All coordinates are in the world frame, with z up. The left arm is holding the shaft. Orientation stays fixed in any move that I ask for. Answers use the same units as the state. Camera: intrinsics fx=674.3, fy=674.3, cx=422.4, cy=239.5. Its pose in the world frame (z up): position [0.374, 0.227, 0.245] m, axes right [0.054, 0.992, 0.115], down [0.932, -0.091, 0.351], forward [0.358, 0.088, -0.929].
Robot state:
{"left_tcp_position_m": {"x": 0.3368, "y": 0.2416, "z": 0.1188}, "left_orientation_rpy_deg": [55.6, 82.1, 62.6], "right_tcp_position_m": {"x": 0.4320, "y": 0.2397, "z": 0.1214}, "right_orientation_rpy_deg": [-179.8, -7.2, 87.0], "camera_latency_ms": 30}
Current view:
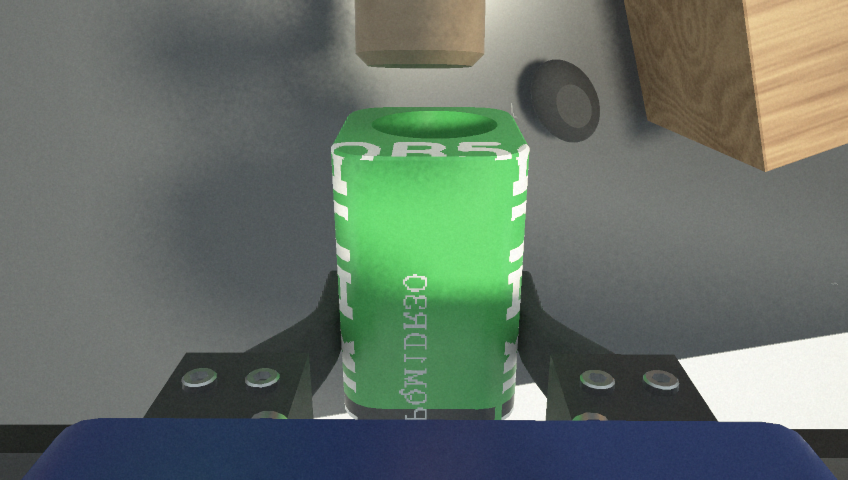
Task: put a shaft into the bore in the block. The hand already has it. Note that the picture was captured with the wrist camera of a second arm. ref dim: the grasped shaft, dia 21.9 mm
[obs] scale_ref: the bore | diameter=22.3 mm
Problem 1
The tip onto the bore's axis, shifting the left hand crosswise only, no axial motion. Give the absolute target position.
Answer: {"x": 0.3369, "y": 0.2441, "z": 0.1190}
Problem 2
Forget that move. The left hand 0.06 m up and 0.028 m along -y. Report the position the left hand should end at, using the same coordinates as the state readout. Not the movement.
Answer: {"x": 0.3368, "y": 0.2136, "z": 0.1788}
